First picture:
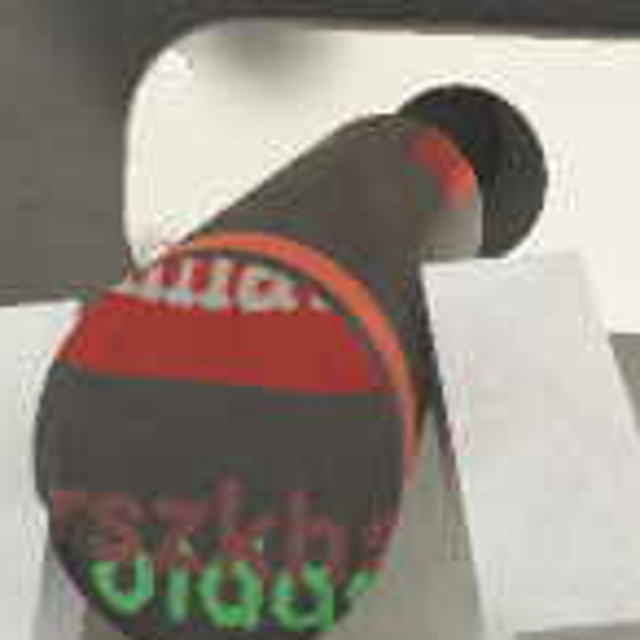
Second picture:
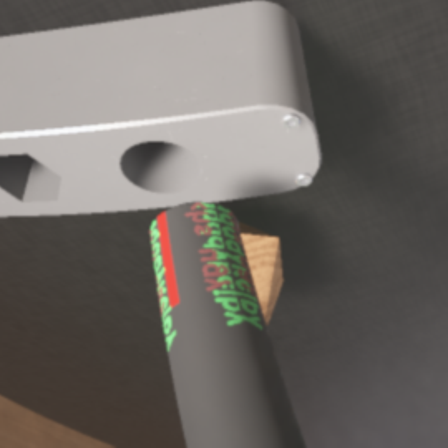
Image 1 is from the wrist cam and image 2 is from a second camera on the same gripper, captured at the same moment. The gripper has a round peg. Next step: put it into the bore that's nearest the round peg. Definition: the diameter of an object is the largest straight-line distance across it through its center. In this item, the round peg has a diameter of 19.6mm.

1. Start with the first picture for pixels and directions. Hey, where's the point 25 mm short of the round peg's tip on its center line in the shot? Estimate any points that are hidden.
(359, 252)
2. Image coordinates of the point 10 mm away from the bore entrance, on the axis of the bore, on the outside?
(468, 185)
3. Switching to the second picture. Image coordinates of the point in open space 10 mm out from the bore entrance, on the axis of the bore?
(158, 200)
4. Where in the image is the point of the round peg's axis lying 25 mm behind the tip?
(213, 318)
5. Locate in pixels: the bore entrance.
(160, 168)
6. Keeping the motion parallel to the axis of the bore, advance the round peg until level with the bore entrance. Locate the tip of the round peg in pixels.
(194, 160)
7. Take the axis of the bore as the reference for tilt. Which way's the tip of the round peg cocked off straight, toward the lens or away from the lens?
Away
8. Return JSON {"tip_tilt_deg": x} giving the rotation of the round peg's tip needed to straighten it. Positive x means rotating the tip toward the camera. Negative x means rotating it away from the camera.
{"tip_tilt_deg": 4}
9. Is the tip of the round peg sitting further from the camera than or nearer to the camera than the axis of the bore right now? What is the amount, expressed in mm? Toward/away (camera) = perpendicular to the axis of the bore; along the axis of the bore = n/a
Nearer, 4.3 mm
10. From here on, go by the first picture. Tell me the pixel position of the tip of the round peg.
(390, 208)
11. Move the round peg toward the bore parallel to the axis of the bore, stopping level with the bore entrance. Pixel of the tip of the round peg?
(381, 185)
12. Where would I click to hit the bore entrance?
(459, 174)
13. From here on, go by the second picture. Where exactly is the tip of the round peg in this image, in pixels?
(193, 223)
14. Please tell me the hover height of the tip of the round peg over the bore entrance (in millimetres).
19.1 mm
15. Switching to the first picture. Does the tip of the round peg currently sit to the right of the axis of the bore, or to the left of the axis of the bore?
Left
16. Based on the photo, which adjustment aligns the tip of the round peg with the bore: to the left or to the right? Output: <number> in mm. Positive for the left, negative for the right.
-9.2
